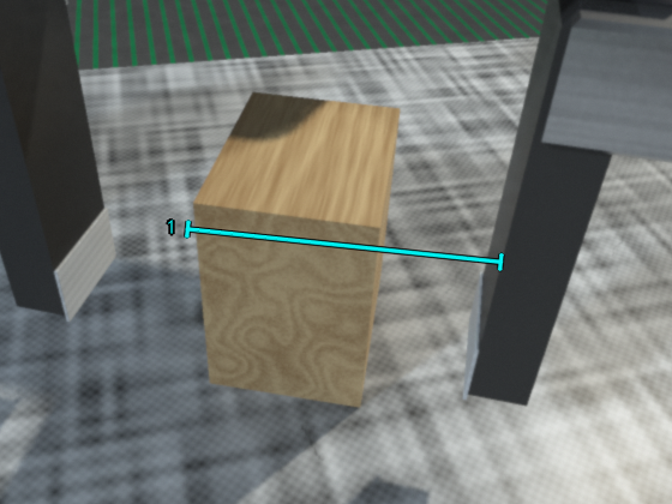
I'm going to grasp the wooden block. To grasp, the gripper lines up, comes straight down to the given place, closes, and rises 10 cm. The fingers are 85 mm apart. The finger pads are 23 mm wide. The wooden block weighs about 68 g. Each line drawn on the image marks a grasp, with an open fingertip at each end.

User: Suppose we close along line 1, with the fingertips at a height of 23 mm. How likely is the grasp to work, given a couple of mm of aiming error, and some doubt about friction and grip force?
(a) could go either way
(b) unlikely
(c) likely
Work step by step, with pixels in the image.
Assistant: Open fingertips: (187, 229) and (500, 261)
Way in: clear.
The fingers overlap it by 34 mm from their tips.
Width at the pads: 39 mm
Once gripped, the pads press on it head-on.
Weight: about 68 g
Center of mass: (305, 245), 8 mm horizontally from the middle of where it's gripped
The pads can hold that.
Answer: c
